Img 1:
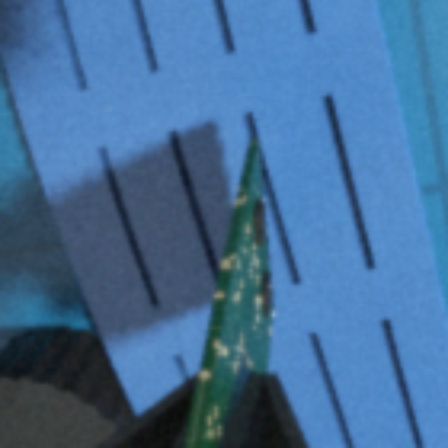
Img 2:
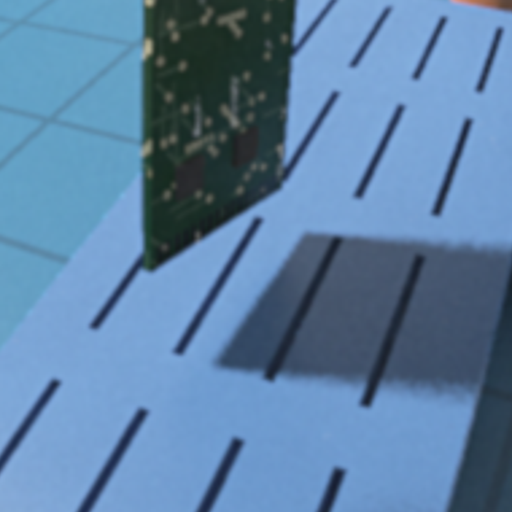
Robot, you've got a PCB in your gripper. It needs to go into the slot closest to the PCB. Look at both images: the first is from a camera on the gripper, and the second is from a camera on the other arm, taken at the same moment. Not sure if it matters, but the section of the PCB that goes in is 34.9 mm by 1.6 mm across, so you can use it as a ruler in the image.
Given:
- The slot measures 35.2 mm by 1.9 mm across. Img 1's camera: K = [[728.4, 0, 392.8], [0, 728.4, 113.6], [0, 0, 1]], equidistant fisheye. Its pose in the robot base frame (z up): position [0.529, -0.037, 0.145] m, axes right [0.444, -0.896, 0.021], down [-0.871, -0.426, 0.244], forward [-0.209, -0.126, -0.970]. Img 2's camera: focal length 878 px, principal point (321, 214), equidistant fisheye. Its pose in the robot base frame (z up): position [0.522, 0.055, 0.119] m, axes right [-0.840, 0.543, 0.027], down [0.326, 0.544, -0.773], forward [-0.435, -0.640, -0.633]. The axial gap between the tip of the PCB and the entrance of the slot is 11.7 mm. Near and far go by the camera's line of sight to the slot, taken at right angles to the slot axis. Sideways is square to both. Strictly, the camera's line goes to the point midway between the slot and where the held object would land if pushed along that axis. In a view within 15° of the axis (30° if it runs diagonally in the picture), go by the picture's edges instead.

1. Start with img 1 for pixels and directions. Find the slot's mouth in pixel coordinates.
(272, 202)
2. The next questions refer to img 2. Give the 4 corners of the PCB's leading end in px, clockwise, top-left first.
(142, 270), (274, 187), (282, 189), (151, 274)
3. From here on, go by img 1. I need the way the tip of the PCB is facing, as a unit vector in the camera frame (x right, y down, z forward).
[-0.07, -0.43, 0.90]
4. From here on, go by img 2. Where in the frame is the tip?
(218, 226)
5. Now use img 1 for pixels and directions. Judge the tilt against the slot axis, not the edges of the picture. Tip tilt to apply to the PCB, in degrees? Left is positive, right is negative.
-6.7°
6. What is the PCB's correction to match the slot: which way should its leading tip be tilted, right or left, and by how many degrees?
Right, 6.7 degrees
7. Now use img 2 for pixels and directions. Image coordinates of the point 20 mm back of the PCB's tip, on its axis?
(223, 108)
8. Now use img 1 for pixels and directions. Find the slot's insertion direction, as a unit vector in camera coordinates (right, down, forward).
[-0.02, -0.24, 0.97]
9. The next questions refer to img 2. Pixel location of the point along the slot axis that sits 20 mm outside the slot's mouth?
(215, 184)
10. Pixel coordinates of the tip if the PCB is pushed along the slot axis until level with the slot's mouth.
(222, 280)
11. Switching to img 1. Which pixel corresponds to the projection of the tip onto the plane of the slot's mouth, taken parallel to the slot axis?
(271, 202)
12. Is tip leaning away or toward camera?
toward
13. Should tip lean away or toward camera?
away
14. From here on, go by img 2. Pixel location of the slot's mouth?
(221, 280)
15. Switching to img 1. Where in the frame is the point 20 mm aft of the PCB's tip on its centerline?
(251, 301)
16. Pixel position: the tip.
(262, 227)
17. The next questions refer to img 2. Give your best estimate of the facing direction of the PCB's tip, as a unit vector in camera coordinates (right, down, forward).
[-0.09, 0.88, 0.47]
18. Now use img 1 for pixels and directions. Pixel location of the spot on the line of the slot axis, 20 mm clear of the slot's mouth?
(255, 246)
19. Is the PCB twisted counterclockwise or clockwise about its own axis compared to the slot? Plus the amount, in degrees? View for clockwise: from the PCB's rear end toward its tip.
12.8° clockwise
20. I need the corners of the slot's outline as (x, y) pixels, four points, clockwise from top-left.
(242, 114), (251, 112), (301, 283), (292, 285)
